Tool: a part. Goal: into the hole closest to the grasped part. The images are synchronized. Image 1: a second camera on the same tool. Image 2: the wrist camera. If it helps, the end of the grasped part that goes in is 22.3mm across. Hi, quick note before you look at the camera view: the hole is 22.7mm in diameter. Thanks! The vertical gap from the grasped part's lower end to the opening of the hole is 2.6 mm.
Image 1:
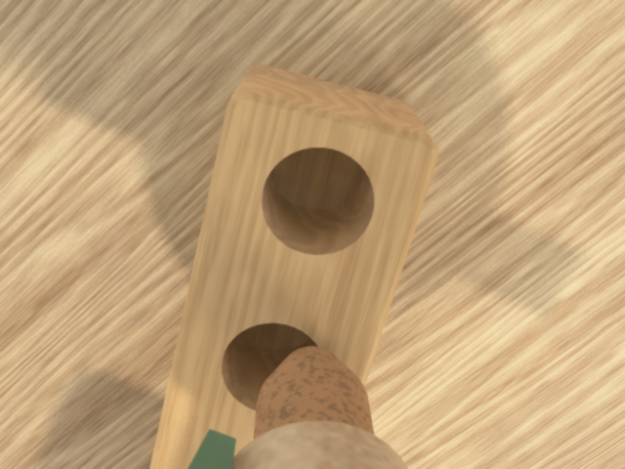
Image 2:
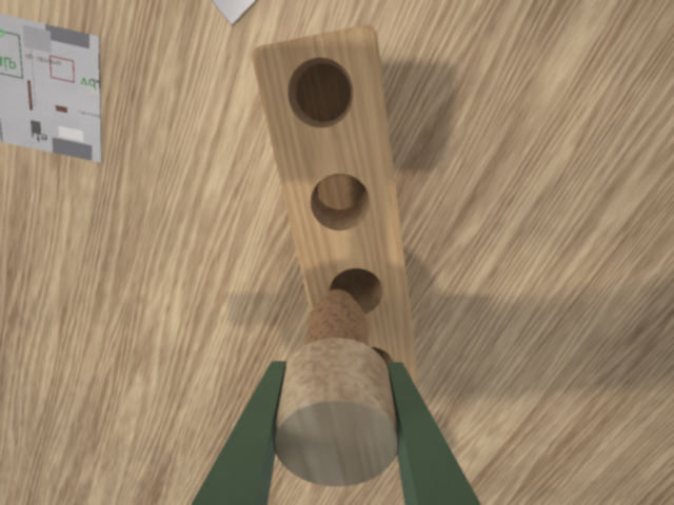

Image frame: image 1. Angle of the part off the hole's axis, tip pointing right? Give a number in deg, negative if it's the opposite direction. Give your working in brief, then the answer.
Tip at (311, 374)
30 mm back along its center line: (314, 459)
If it were straight, that would be at (311, 463)
The difference has a component of 3.3 px right
At about 5.65 px/mm, that's 3.3 / 5.65 = 0.6 mm
Its rear end leans asin(0.6 / 30) = 1° that way, so its tip points left
So: -1
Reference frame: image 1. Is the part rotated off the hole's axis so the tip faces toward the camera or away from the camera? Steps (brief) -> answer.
If it were straight, the part would be seen about 31° from end-on
It's seen about 29° from end-on
Its rear end leans 31 - 29 = 2° toward the camera, so its tip points away from the camera
So: away
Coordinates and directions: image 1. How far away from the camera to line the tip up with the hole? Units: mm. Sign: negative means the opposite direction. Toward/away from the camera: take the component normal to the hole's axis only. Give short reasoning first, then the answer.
Image 1: tip at (311, 374), hole at (273, 369)
Image 2: tip at (337, 303), hole at (355, 292)
Let g be the gap along the axis, d the offset away from image 1's camera, and s the offset to the right in image 1
s ≈ 8.4 mm
In image 1 it looks 0.3 mm out along the axis: 0.51 g + 0.86 d - 0.04 s = 0.3
In image 2 it looks 3.9 mm out along the axis: 0.49 g - 0.84 d + 0.23 s = 3.9
Solving: g = 2.6 mm, d = -0.8 mm
So: 0.8
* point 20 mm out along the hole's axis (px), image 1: (267, 423)
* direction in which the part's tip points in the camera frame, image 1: [-0.02, -0.32, 0.95]
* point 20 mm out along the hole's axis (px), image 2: (358, 319)
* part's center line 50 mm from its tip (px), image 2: (336, 396)
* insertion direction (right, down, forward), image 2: [0.01, -0.37, 0.93]
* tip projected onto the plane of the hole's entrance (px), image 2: (337, 300)
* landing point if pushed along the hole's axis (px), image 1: (311, 368)
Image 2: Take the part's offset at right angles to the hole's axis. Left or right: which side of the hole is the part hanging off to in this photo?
left
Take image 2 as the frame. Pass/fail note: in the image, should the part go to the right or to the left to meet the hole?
To the right
